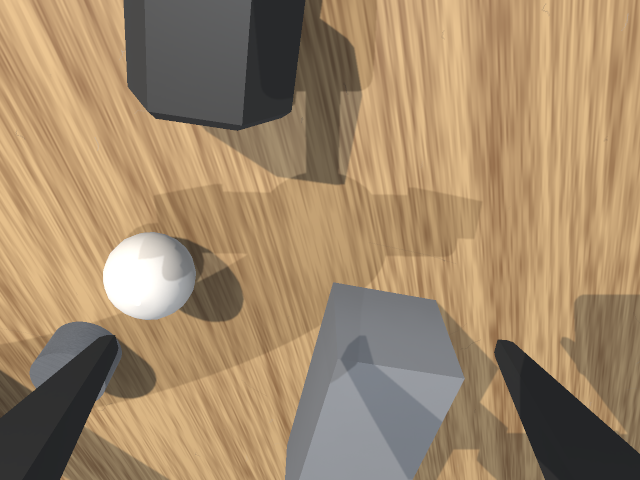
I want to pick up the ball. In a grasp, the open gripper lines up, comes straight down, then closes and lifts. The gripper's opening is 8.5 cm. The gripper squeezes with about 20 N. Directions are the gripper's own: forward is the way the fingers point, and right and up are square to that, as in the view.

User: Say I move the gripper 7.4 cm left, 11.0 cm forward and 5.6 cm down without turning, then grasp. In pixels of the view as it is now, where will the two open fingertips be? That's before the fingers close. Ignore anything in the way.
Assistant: [66, 272] and [243, 274]

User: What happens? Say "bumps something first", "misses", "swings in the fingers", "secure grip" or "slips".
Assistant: secure grip

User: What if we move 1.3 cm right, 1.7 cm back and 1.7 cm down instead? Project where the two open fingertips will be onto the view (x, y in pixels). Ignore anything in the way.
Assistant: [165, 460] and [565, 463]

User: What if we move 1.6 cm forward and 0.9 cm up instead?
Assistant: [133, 269] and [481, 274]

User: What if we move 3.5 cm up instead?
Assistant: [81, 200] and [534, 208]

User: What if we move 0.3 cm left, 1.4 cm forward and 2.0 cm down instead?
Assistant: [139, 362] and [452, 365]

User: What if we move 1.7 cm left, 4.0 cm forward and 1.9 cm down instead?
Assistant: [119, 298] and [387, 302]
